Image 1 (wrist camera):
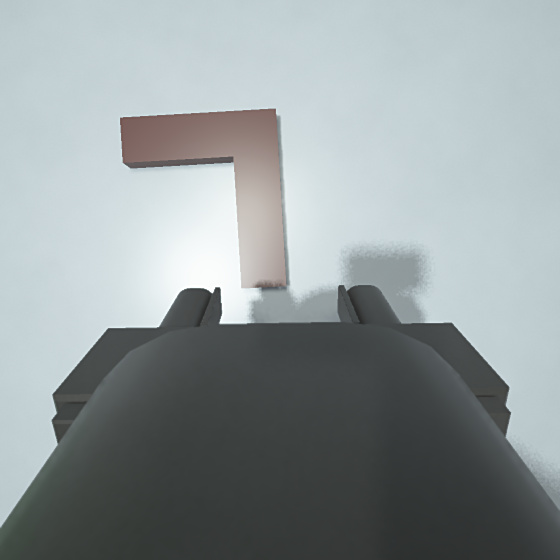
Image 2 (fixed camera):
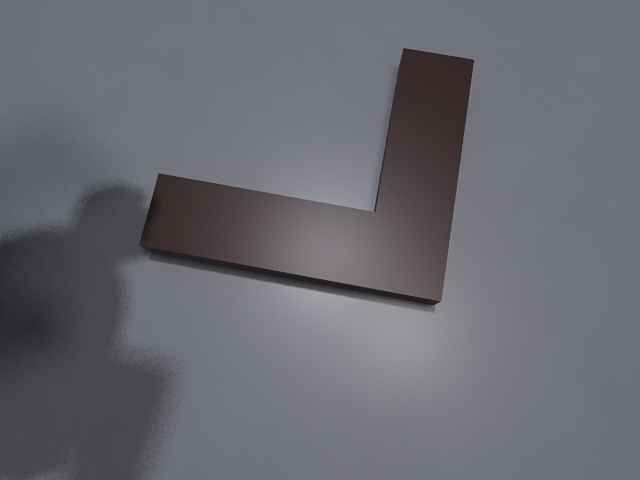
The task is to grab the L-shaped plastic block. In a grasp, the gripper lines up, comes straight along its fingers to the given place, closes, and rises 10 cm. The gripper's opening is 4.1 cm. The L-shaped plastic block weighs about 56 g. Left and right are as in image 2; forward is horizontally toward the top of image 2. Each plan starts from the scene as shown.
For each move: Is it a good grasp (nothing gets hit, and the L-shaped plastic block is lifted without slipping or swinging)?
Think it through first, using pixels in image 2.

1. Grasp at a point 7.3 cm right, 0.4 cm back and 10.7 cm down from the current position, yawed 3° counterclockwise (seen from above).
Open fingertips: [333, 303] and [351, 193]
Their height above the table: 0.8 cm
Way in: clear.
The fingers overlap it by 0.7 cm from their tips.
Width at the pads: 2.7 cm
Once gripped, the pads press on it head-on.
Weight: about 56 g
Center of mass: [346, 200]
The pads can hold that.
Answer: Yes

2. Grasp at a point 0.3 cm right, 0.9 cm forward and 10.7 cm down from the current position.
Open fingertips: [136, 266] and [169, 161]
Their height above the table: 0.8 cm
Way in: clear.
The fingers overlap it by 0.5 cm from their tips.
Width at the pads: 2.7 cm
Once gripped, the pads press on it head-on.
Weight: about 56 g
Center of mass: [346, 200]
The pads can hold that.
Answer: Yes
